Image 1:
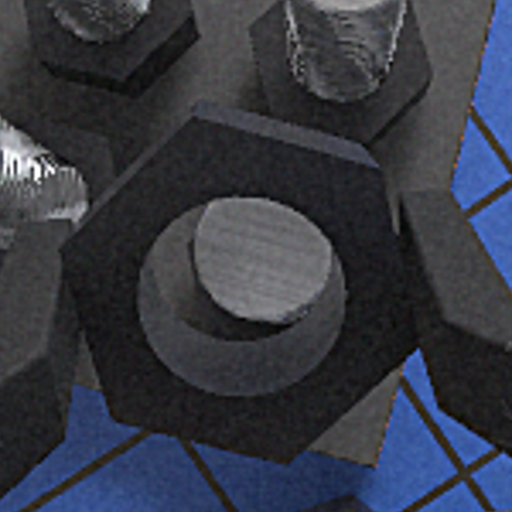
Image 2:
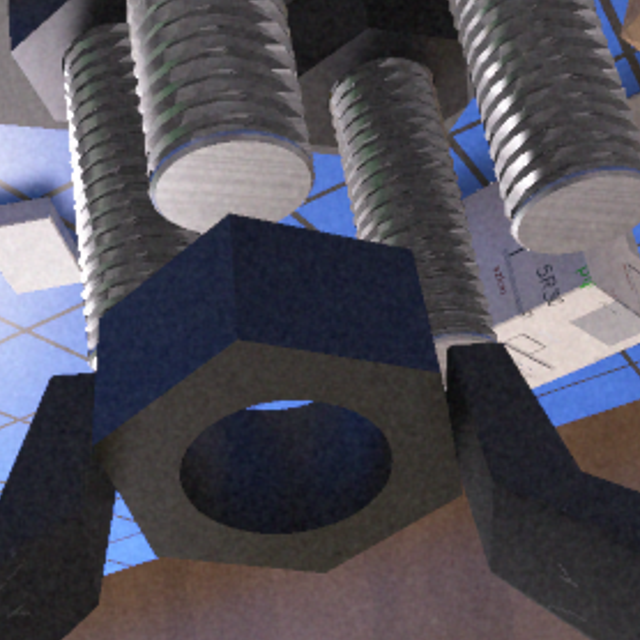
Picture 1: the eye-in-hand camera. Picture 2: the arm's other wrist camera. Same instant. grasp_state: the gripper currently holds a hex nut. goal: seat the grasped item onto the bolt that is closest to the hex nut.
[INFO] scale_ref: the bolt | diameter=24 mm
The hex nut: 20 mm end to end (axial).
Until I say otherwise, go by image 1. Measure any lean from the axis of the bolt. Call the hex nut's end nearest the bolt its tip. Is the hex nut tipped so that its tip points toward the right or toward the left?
Its tip points toward the left.

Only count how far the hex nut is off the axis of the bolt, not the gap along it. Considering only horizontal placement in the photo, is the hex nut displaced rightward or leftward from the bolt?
It's displaced leftward.

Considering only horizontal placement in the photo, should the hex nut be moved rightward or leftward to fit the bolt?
It should be moved rightward.

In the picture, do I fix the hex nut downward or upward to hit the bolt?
Fix it upward in the picture.

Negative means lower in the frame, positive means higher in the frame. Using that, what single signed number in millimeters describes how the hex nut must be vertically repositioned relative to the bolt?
+3.1 mm

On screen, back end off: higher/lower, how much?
Lower, 18°

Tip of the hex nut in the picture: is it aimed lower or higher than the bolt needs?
higher
